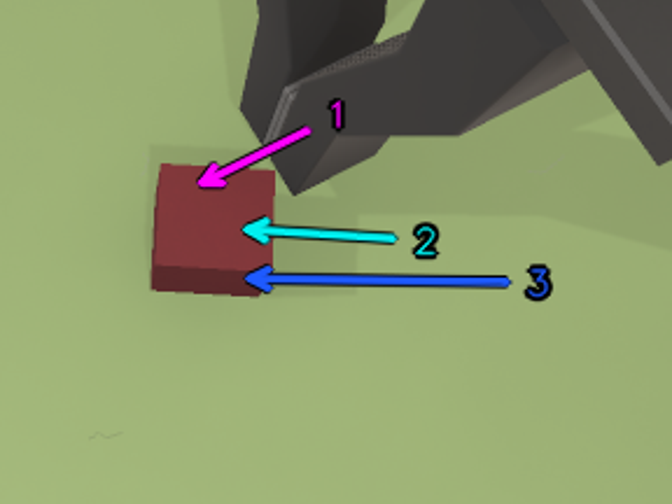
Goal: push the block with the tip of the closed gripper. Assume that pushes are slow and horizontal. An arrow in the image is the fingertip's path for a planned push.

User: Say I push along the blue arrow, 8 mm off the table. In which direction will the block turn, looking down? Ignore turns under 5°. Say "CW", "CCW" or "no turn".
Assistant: CW
